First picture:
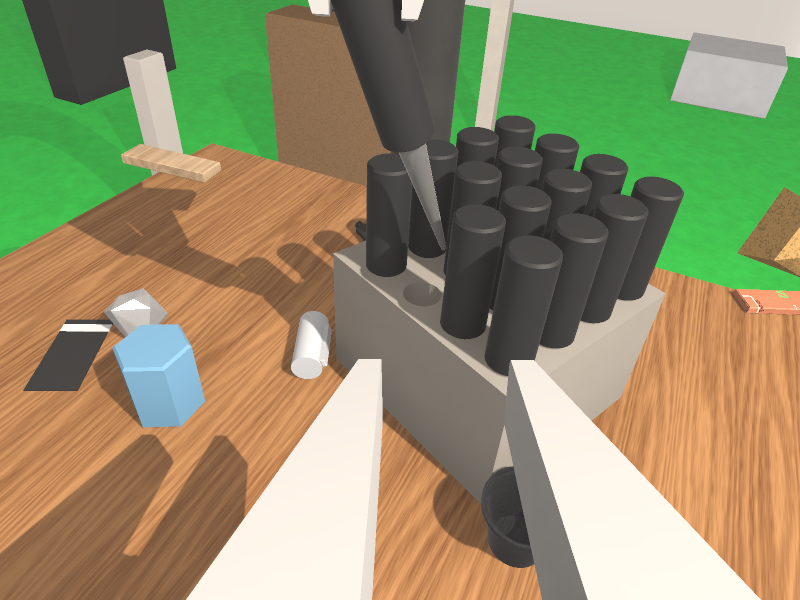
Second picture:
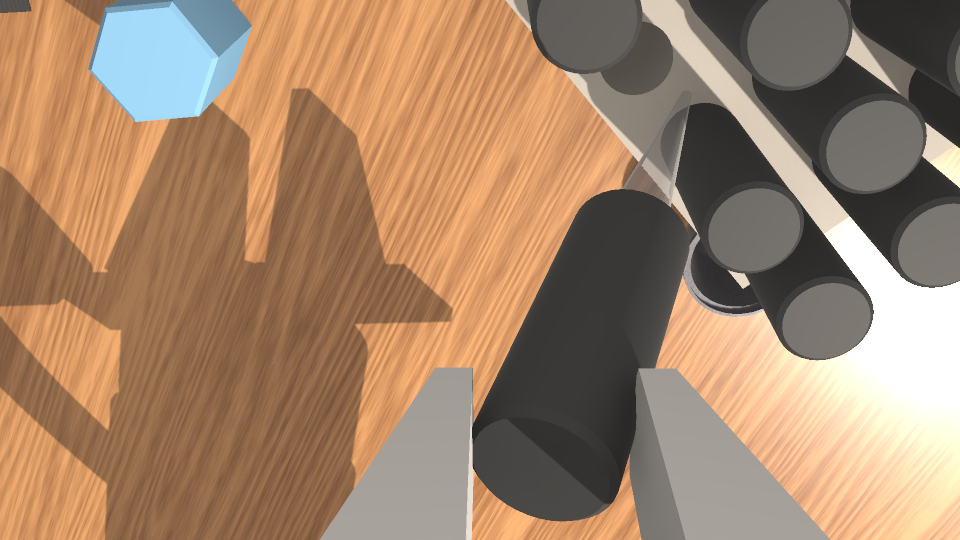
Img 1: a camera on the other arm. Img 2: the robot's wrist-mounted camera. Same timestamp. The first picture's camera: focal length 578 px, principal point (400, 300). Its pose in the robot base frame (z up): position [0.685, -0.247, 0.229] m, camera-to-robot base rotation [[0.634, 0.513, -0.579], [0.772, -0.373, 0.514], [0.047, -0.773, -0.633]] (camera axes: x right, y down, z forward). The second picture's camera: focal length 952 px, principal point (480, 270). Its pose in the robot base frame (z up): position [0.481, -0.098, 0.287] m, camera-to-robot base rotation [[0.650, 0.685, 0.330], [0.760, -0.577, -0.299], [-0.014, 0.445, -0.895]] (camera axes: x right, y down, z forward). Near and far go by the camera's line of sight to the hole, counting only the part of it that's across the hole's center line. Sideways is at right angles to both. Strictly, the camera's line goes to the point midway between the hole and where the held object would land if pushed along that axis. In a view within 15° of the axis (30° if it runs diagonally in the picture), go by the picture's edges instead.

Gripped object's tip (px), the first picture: (443, 248)
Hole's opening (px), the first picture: (422, 293)
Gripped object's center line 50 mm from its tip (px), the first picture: (412, 148)
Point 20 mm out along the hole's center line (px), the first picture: (425, 256)
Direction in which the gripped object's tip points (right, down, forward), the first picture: [0.27, 0.64, 0.72]
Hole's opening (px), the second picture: (635, 58)
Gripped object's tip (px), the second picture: (686, 95)
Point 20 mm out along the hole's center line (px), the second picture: (648, 82)
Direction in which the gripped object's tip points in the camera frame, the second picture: [0.33, -0.56, 0.76]
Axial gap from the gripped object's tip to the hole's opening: 25.2 mm
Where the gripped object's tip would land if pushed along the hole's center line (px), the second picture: (666, 64)
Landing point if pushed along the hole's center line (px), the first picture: (438, 296)
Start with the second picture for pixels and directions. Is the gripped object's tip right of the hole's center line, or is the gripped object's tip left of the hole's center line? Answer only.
Right
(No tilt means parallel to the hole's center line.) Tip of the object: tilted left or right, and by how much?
Right by 20.6°
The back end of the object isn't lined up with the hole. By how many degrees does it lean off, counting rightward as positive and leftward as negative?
-20.6°
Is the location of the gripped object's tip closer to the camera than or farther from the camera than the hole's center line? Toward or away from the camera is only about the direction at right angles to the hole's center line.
Farther
